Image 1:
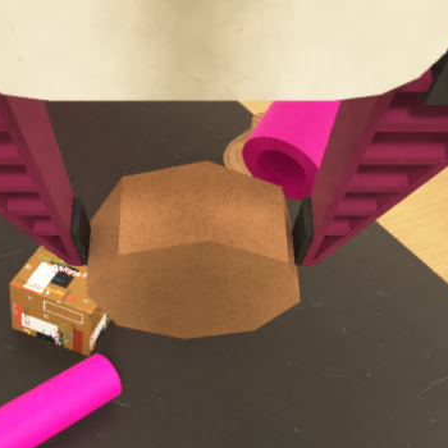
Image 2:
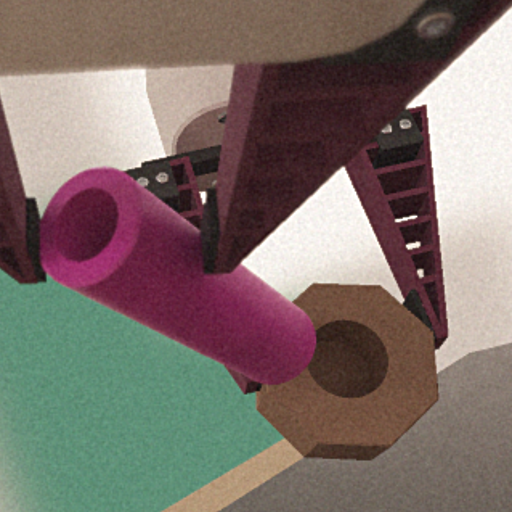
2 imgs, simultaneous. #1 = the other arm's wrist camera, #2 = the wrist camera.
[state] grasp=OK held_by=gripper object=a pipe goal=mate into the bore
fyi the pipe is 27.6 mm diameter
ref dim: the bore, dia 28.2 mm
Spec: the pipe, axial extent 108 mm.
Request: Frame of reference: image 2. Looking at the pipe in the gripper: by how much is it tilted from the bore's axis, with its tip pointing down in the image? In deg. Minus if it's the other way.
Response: -2
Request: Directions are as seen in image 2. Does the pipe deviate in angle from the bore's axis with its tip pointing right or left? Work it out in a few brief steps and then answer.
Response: Tip at (274, 343)
50 mm back along its center line: (205, 300)
If it were straight, that would be at (305, 281)
The difference has a component of 95.9 px left
At about 3.71 px/mm, that's 95.9 / 3.71 = 25.8 mm
Its rear end leans asin(25.8 / 50) = 31° that way, so its tip points right
So: right
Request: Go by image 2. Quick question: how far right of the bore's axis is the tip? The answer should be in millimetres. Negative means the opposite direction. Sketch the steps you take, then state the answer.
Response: Tip at (274, 343), bore at (346, 358)
Gap along the axis ≈ 14.2 mm
Pushed straight in, it lands at (268, 356)
Its miss has a component of 78.6 px left
Scale that way ≈ 2.93 px/mm
Offset = 78.6 / 2.93 = 26.8 mm
So: -26.8
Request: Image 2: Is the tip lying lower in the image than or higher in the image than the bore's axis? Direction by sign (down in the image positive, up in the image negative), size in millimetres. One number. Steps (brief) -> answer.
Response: Tip at (274, 343), bore at (346, 358)
Gap along the axis ≈ 14.2 mm
Pushed straight in, it lands at (268, 356)
Its miss has a component of 2.1 px up in the image
Scale that way ≈ 2.79 px/mm
Offset = 2.1 / 2.79 = 0.8 mm
So: -0.8
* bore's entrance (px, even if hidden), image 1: (197, 222)
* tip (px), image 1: (281, 169)
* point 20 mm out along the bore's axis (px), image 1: (196, 169)
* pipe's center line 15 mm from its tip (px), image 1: (303, 134)
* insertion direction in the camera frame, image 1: [0.01, 0.90, -0.43]
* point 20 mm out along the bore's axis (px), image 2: (362, 338)
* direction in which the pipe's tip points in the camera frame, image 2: [0.54, 0.24, 0.81]
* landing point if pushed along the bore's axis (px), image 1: (285, 208)
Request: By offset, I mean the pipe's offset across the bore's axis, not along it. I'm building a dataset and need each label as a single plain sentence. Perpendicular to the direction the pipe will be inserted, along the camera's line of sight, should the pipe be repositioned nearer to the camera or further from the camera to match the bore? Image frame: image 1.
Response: It should be repositioned further from the camera.
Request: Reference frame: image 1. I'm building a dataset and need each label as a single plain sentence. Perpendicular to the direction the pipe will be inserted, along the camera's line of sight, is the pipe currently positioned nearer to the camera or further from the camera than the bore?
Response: It is positioned nearer to the camera.
